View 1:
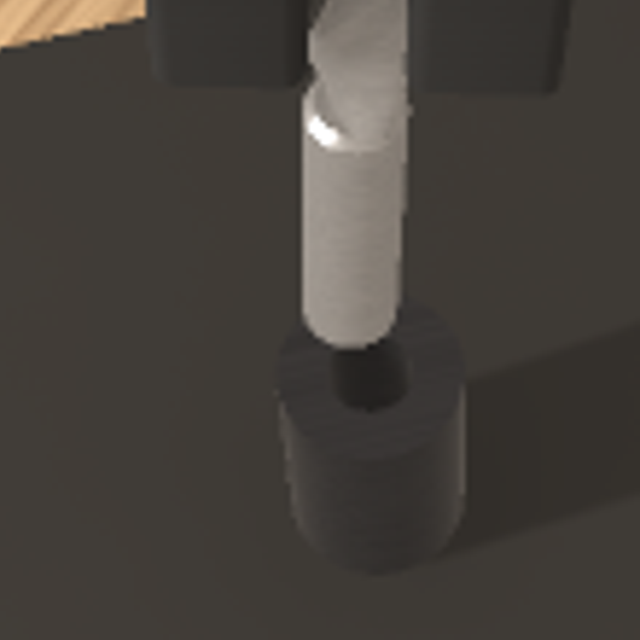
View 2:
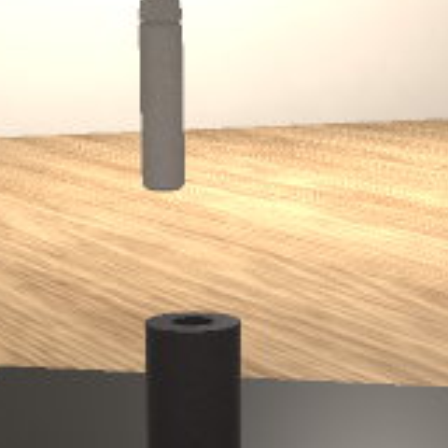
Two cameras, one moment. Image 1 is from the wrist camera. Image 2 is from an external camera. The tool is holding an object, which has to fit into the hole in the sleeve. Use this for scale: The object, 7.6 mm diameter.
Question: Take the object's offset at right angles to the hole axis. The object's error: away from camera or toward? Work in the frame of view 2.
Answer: Away from the camera.

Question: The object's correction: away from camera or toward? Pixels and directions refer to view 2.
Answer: Toward the camera.

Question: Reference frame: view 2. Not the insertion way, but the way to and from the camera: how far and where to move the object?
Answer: 4.0 mm closer to the camera

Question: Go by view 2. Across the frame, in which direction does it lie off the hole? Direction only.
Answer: left

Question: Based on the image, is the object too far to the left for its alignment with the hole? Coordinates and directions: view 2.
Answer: Yes

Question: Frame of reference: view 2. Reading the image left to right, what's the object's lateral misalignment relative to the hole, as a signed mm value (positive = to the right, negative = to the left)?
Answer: -4.9 mm

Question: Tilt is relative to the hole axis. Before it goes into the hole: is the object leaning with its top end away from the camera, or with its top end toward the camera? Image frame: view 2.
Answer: toward

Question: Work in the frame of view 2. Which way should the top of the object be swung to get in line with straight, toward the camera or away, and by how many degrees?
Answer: Away from the camera, 3°
